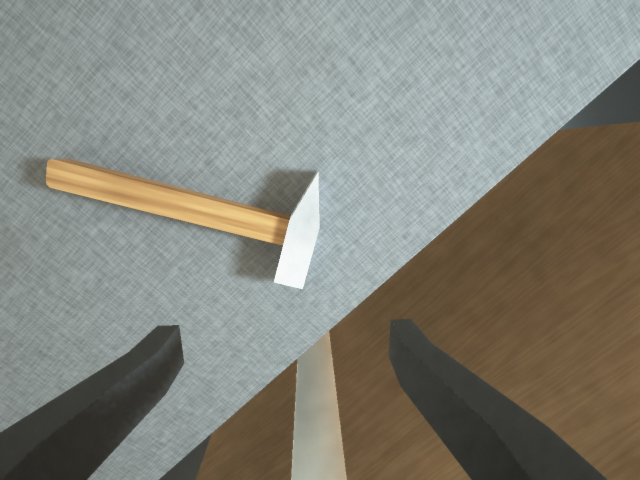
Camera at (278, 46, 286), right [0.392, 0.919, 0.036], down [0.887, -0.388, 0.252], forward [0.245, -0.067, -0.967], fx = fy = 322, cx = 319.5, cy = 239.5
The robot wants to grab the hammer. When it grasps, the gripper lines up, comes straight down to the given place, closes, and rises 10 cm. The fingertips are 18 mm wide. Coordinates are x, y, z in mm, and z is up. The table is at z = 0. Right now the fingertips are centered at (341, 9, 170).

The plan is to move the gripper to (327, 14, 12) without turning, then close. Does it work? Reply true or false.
false

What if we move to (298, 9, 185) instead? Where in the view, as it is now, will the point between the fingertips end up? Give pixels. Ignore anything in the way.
(227, 259)

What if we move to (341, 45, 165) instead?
(368, 302)

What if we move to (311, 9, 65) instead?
(278, 222)

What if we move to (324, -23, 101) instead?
(234, 274)
